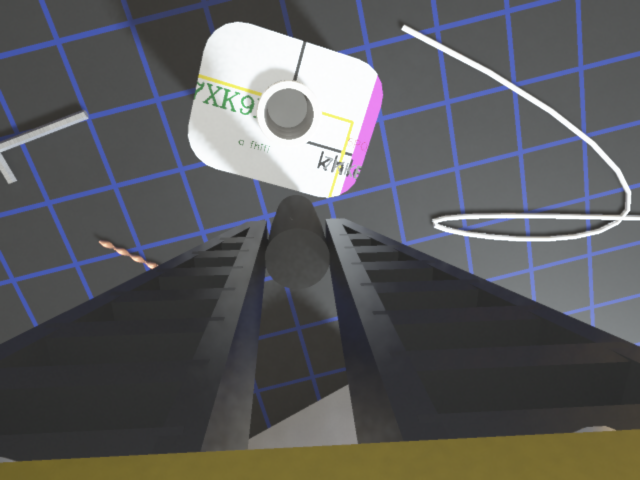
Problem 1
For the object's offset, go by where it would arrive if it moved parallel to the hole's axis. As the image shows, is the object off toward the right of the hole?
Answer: Yes
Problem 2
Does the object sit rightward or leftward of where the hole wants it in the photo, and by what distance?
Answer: Rightward, 1.5 mm
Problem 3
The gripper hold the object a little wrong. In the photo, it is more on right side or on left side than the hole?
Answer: Right side
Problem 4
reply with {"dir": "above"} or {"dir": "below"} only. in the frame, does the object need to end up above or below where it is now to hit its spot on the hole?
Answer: {"dir": "above"}
